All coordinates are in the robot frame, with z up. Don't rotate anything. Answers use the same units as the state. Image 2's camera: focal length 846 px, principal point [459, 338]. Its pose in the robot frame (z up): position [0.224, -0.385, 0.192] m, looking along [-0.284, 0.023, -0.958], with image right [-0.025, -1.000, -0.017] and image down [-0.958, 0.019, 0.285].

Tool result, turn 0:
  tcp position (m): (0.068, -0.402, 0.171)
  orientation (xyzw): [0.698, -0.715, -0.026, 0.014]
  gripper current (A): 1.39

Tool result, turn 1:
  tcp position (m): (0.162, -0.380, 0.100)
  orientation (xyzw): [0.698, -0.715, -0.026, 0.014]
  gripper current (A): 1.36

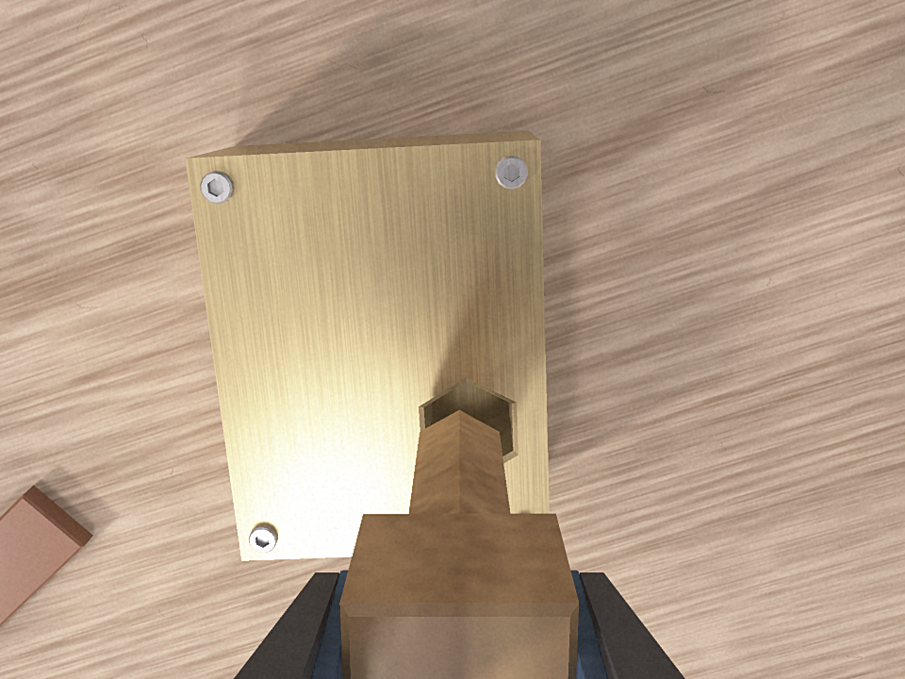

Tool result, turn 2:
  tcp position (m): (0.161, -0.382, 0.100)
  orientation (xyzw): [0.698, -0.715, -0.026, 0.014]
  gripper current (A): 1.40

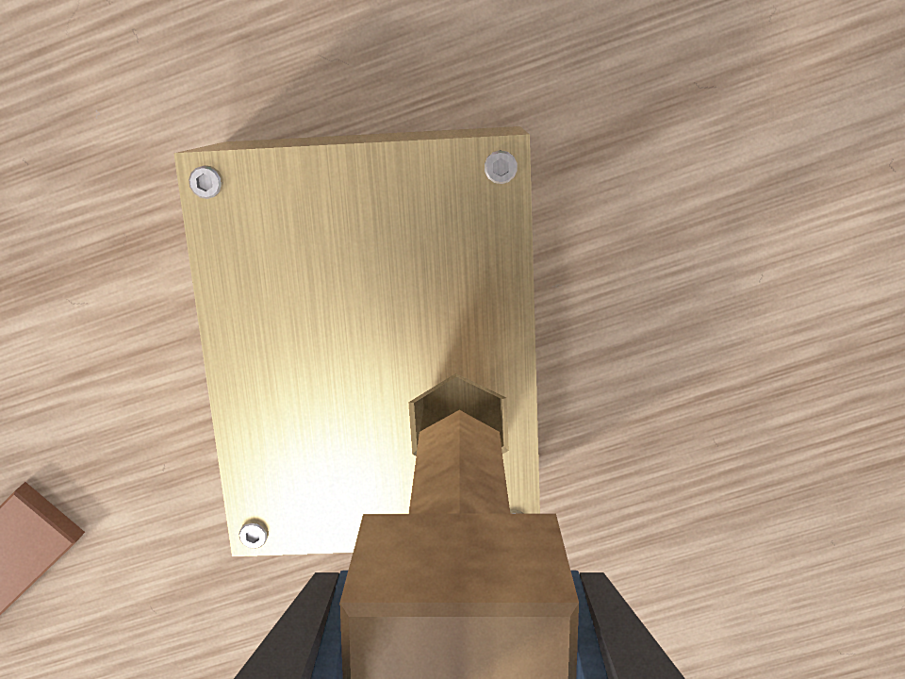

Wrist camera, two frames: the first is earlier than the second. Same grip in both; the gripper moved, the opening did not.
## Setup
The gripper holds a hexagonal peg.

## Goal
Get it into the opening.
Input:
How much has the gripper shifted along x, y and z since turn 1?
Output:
(-0.001, -0.002, 0.000)

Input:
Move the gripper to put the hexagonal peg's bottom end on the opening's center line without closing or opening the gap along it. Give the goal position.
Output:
(0.163, -0.382, 0.100)

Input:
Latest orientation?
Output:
[0.698, -0.715, -0.026, 0.014]

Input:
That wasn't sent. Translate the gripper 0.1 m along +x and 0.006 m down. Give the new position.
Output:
(0.261, -0.382, 0.094)
